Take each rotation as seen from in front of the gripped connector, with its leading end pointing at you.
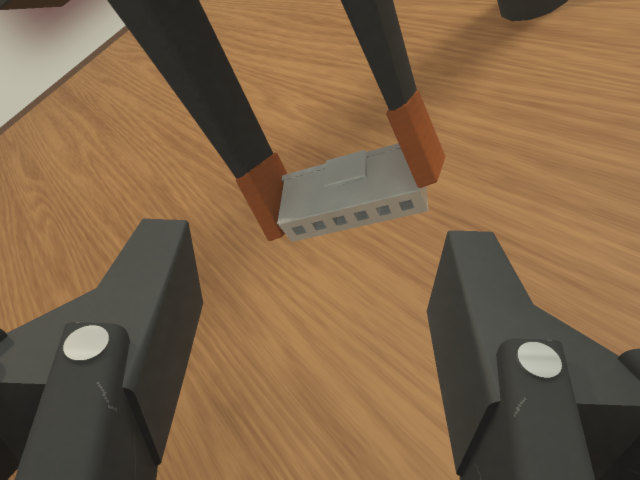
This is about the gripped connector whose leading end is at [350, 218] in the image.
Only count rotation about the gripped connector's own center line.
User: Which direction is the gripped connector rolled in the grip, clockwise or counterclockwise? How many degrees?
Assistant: clockwise, 8°
